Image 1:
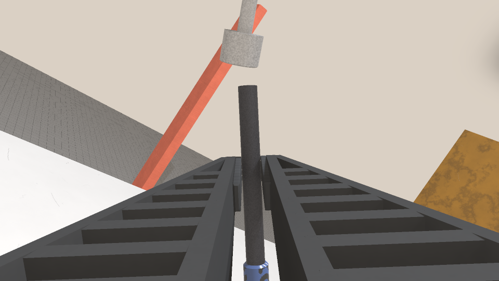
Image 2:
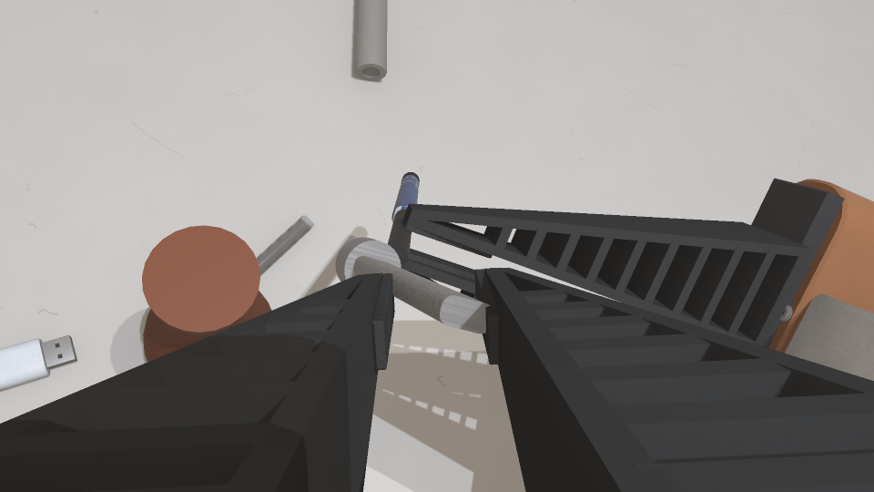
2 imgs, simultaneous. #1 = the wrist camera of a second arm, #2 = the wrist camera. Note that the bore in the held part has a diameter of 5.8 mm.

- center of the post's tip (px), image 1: [247, 86]
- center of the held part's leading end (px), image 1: [238, 63]
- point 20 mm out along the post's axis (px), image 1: [244, 16]
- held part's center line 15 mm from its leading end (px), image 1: [247, 12]
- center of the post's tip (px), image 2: [396, 257]
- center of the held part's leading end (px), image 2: [362, 264]
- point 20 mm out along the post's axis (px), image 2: [392, 280]
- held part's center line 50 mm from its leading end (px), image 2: [443, 303]
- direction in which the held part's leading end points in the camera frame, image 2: [-0.34, -0.09, 0.94]
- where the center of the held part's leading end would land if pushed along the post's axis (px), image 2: [365, 256]
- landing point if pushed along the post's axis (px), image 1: [239, 88]
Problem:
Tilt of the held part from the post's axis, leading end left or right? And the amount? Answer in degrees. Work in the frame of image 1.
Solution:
left, 13 degrees
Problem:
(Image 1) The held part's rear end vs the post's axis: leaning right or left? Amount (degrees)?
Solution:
right, 13 degrees
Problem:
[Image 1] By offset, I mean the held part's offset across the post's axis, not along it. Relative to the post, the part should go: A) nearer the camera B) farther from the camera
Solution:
A
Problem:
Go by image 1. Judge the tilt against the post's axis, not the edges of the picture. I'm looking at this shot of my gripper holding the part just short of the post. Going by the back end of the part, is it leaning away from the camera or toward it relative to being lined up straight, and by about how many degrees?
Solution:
Toward the camera, 16°
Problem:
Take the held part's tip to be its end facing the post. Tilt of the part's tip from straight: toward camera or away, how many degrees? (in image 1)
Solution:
Away, 16°
